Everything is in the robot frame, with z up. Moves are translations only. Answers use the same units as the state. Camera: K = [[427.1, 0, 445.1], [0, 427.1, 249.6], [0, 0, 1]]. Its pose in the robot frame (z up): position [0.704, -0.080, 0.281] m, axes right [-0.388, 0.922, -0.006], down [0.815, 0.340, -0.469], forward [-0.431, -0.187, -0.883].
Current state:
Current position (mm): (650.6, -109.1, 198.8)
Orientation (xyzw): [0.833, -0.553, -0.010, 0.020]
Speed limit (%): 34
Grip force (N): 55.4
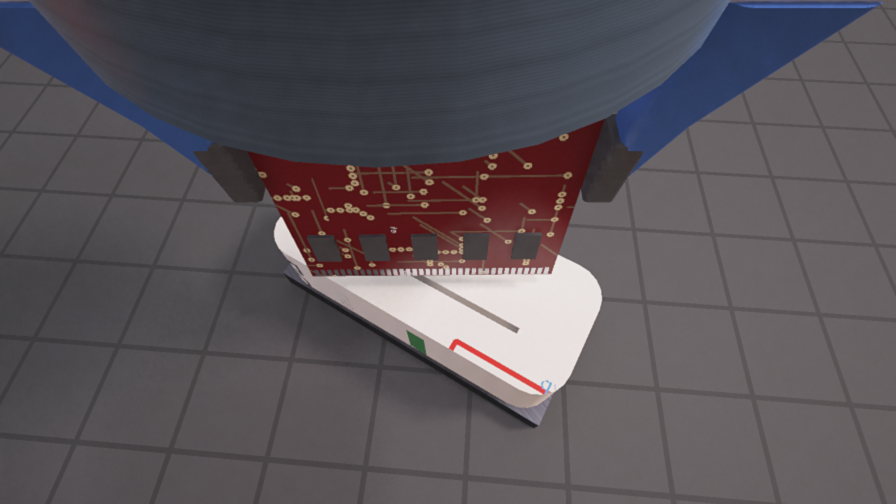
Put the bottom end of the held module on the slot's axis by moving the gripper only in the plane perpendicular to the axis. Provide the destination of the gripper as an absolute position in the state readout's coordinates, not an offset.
(649.6, -115.1, 198.8)
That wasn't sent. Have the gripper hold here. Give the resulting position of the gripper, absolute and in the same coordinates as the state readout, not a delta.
(650.6, -109.1, 198.8)
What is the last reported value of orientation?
[0.833, -0.553, -0.010, 0.020]
